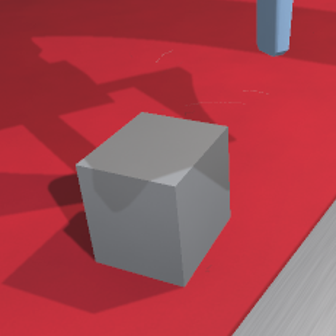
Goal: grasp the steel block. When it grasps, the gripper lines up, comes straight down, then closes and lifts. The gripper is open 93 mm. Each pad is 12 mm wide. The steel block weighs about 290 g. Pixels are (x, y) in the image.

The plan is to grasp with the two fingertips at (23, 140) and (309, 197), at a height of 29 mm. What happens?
It's held firmly, and lifts cleanly.
